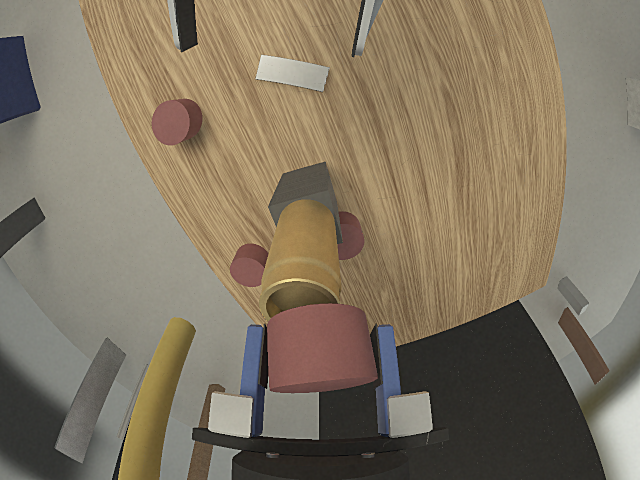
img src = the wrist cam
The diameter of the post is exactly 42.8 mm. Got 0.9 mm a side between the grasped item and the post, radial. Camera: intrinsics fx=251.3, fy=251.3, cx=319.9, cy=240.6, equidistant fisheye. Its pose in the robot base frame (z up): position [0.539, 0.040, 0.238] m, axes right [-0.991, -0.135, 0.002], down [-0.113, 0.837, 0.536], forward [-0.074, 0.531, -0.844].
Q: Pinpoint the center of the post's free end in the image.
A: (299, 310)

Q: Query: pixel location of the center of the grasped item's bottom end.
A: (316, 324)

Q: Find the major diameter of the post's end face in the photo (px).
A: 78

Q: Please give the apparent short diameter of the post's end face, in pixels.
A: 52

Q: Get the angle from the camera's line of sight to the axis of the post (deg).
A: 48

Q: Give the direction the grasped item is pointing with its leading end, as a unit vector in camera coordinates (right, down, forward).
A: [-0.11, -0.77, 0.63]

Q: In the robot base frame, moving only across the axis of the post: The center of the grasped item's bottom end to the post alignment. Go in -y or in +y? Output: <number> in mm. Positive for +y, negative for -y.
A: 2

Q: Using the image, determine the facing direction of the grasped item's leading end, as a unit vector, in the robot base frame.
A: [0.15, -0.30, -0.94]

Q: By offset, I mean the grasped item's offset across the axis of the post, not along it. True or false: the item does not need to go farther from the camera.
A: False

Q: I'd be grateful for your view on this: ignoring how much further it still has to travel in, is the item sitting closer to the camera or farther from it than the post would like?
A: closer

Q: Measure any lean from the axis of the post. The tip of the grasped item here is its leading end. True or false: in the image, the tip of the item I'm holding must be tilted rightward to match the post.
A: True

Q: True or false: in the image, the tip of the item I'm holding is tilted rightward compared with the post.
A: False

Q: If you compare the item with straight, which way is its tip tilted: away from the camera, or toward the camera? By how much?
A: Toward the camera, 18 degrees

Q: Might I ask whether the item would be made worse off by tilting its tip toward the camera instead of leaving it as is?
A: Yes

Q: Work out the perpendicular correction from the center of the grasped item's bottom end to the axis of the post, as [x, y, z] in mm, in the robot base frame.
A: [9.0, 2.0, 0.0]
